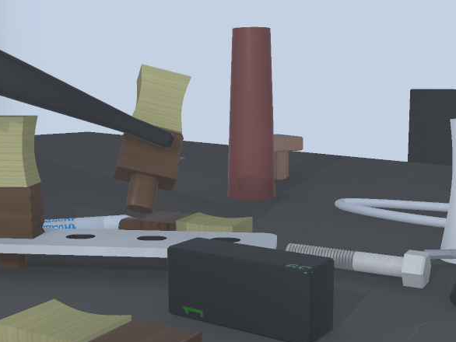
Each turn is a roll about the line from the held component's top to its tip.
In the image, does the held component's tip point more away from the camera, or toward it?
Toward
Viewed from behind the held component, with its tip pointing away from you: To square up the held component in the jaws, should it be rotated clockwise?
No
